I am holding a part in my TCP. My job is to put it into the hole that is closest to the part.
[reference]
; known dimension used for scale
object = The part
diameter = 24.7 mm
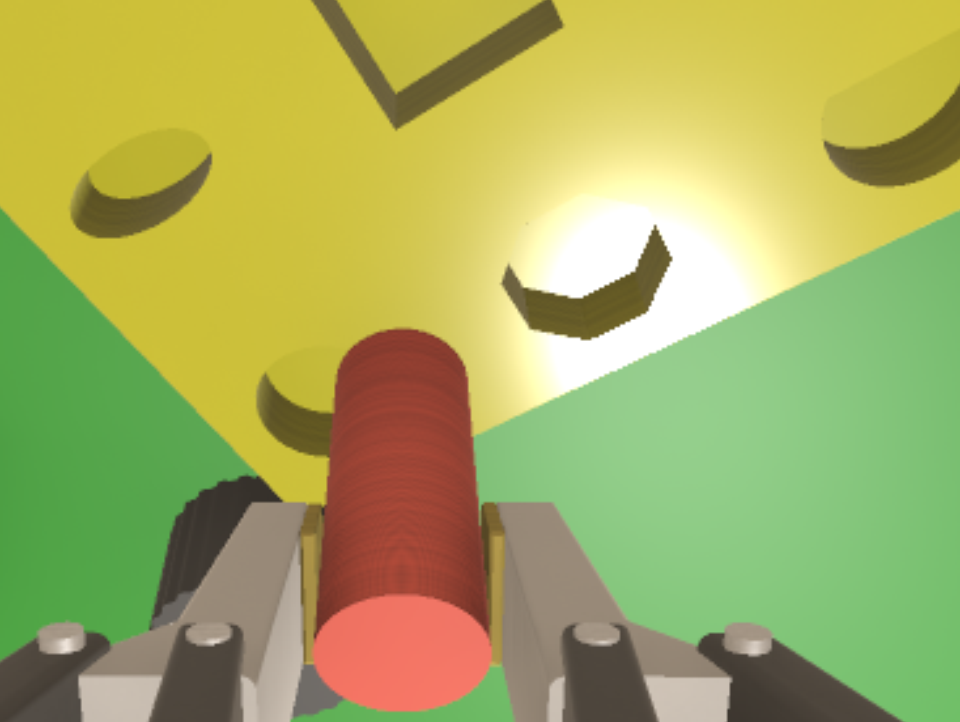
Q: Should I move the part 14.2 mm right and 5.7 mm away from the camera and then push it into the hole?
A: Not yet. That move goes the wrong way. Swing the part's rear end 3 degrees away from the camera, pivoting on its tip. Move the part 14.2 mm left and 5.7 mm away from the camera. Then push it straight in.
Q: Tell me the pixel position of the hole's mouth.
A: (325, 404)
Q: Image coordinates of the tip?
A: (401, 385)
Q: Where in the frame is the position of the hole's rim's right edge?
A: (395, 407)
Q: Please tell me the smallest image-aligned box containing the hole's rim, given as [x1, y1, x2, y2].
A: [255, 346, 395, 456]
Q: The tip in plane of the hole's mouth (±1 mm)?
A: yes
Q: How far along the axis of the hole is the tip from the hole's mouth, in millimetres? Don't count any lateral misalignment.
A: 0.7 mm
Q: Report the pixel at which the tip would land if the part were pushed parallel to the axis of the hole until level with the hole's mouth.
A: (401, 383)
